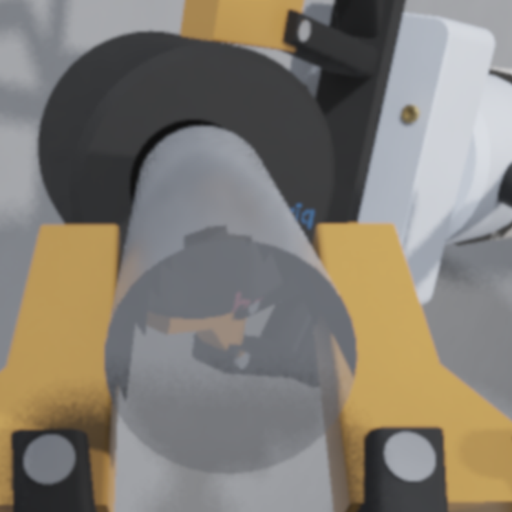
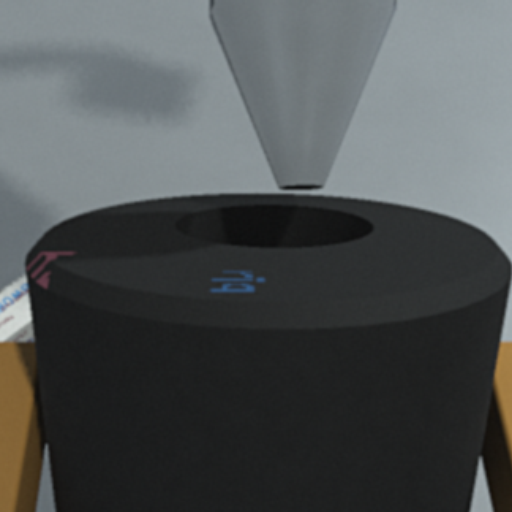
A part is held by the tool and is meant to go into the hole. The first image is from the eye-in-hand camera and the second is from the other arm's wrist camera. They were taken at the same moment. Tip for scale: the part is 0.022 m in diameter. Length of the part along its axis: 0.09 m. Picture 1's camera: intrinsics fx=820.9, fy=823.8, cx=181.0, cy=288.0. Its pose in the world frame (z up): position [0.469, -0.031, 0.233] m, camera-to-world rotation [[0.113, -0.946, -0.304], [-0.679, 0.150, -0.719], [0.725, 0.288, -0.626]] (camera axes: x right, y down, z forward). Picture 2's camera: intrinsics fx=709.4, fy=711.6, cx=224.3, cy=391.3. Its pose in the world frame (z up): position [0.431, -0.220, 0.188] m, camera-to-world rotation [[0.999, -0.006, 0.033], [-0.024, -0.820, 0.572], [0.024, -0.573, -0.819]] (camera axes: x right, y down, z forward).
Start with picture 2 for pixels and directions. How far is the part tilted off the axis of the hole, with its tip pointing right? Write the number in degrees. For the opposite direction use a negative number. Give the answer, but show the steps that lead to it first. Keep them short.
Tip at x=301, y=187
10 mm back along its center line: x=301, y=102
If it were straight, that would be at x=305, y=99
The difference has a component of 3.2 px left
At about 8.45 px/mm, that's 3.2 / 8.45 = 0.4 mm
Its rear end leans asin(0.4 / 10) = 2° that way, so its tip points right
=> 2

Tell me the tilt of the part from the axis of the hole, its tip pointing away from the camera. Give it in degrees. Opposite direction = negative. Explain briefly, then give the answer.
If it were straight, the part would be seen about 81° from end-on
It's seen about 97° from end-on
Its rear end leans 97 - 81 = 16° away from the camera, so its tip points toward the camera
=> -16
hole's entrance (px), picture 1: x=190, y=182
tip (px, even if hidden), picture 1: x=198, y=170
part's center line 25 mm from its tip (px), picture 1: x=203, y=199
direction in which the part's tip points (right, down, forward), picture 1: [-0.01, -0.32, 0.95]
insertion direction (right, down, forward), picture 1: [-0.29, -0.33, 0.90]
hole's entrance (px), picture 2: x=273, y=223
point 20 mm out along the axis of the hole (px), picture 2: x=279, y=45
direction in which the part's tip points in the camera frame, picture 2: [0.01, 0.99, 0.15]
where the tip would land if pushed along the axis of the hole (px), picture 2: x=299, y=223
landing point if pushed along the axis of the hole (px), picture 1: x=192, y=166

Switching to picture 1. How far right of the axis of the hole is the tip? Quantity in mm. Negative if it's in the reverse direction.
0.3
